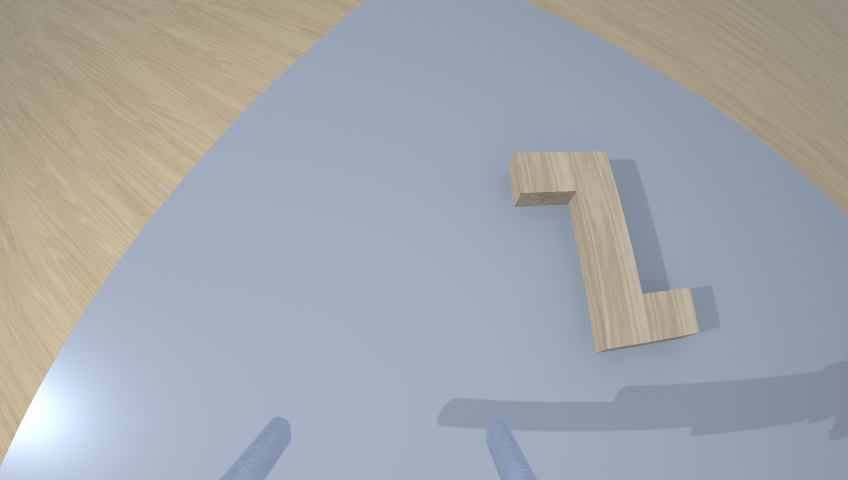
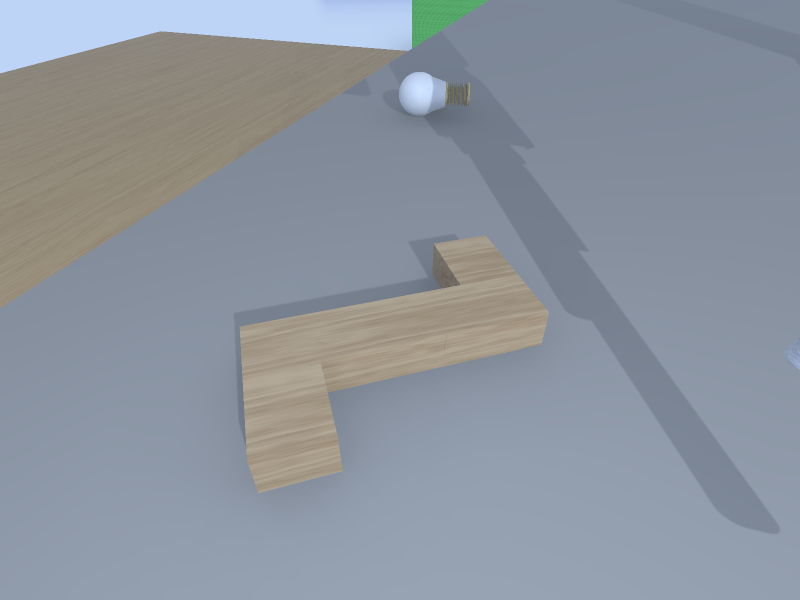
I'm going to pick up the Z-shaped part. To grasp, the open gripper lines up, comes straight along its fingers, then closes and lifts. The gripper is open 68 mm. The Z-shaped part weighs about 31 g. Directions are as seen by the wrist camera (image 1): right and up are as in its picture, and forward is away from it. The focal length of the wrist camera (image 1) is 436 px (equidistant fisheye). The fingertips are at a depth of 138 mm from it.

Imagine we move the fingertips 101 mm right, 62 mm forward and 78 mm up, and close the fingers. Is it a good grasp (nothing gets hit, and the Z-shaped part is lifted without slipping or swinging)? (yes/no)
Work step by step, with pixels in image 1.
Open fingertips: [539, 217] and [662, 219]
Their height above the table: 12 mm
Way in: clear.
The fingers overlap it by 6 mm from their tips.
Width at the pads: 22 mm
Once gripped, the pads press on it head-on.
Weight: about 31 g
Center of mass: [603, 246]
The pads can hold that.
Answer: yes

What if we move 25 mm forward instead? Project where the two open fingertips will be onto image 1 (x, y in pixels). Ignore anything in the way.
[308, 407] and [478, 409]

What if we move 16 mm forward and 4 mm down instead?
[303, 423] and [480, 425]
